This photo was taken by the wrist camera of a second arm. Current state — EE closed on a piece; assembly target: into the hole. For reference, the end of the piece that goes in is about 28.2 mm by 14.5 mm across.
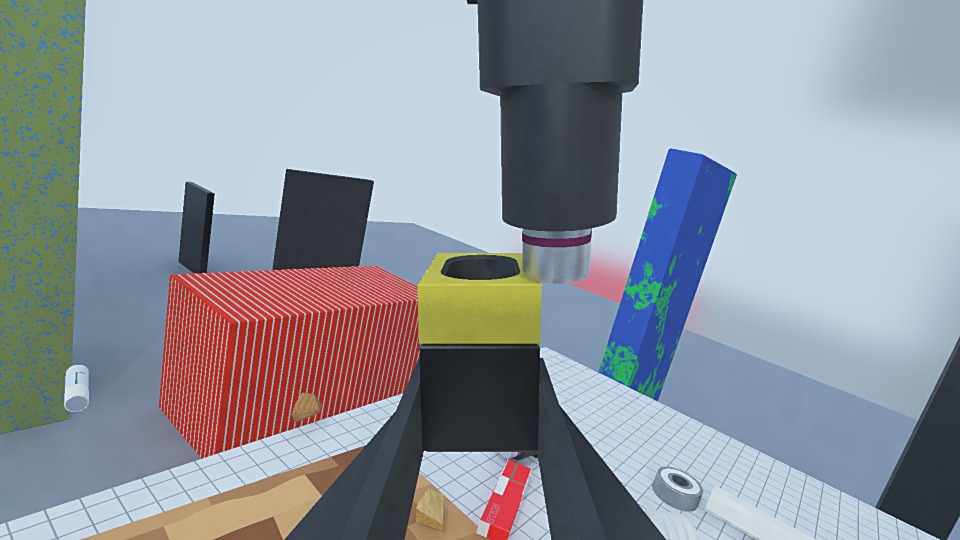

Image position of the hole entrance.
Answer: [480, 265]
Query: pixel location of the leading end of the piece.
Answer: [558, 266]
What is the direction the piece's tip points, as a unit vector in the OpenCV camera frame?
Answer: [0.02, 0.96, 0.28]
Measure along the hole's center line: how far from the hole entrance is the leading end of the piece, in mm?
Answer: 1.2 mm
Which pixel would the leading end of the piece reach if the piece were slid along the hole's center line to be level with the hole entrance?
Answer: [558, 271]
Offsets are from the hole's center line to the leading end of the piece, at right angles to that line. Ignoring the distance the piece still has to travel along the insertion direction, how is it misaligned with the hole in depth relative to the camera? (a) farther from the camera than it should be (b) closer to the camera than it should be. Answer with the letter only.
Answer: b
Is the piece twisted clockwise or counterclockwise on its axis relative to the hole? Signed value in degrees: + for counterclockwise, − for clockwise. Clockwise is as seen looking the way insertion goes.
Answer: -12.5
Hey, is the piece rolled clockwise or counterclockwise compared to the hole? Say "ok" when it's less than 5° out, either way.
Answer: clockwise
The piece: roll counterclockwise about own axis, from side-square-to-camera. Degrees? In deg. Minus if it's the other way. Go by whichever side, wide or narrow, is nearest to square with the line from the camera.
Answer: -4.5
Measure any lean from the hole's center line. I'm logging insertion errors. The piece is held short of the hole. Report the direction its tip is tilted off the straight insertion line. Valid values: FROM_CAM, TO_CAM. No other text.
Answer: FROM_CAM
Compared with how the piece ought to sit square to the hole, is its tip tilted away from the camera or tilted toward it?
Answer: Away from the camera
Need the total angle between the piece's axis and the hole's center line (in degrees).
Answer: 4.4
